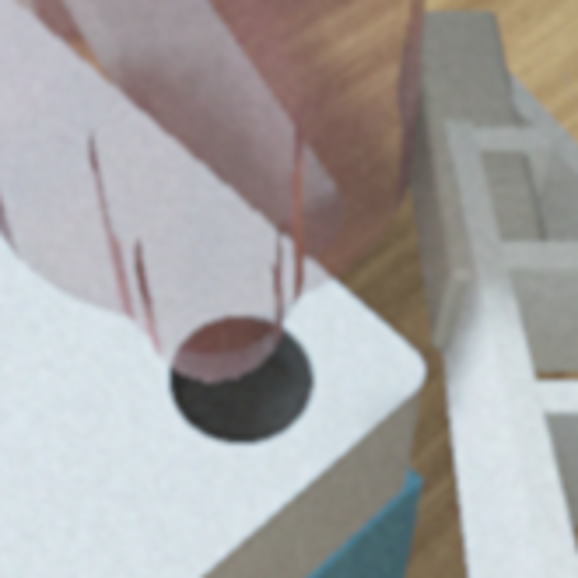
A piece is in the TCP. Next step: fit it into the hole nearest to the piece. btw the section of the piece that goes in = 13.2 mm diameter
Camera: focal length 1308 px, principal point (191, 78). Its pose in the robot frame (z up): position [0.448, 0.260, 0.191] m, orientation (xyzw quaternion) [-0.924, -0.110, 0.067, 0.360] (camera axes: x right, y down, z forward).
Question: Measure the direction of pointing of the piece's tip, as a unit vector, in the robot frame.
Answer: [0.03, 0.00, -1.00]
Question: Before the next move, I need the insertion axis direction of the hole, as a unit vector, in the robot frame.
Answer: [0.00, 0.00, -1.00]
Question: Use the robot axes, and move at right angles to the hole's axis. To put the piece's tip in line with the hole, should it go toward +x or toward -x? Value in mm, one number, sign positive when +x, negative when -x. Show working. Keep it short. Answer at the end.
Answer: Move to the right ≈ 2.4 mm, along [0.96, 0.27, 0.00]
Move further from the camera ≈ 4.1 mm, along [-0.27, 0.96, 0.00]
x: 2.4 × 0.96 + 4.1 × -0.27 = 1.2 mm
Answer: 1.2
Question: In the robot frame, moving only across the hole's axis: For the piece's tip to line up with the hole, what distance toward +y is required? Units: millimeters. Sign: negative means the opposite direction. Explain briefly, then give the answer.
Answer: Move to the right ≈ 2.4 mm, along [0.96, 0.27, 0.00]
Move further from the camera ≈ 4.1 mm, along [-0.27, 0.96, 0.00]
y: 2.4 × 0.27 + 4.1 × 0.96 = 4.6 mm
Answer: 4.6
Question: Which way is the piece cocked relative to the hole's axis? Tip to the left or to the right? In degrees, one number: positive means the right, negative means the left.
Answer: 2
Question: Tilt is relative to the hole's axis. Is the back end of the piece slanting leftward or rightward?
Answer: It slants leftward.
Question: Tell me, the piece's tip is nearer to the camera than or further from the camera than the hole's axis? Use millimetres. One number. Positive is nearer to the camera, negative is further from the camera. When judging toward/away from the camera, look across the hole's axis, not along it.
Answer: 4.1
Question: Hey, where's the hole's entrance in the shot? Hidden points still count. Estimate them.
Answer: (241, 377)
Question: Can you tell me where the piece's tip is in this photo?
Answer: (215, 321)
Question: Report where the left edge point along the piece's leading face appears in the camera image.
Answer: (150, 325)
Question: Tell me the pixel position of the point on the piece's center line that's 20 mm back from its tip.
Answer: (201, 191)
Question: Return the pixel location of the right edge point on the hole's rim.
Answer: (310, 374)
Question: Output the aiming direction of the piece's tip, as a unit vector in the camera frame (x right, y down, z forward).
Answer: [0.07, 0.68, 0.73]
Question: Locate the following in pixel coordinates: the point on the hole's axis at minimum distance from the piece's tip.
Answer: (238, 284)
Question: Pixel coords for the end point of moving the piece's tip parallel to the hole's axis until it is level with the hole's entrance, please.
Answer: (220, 413)
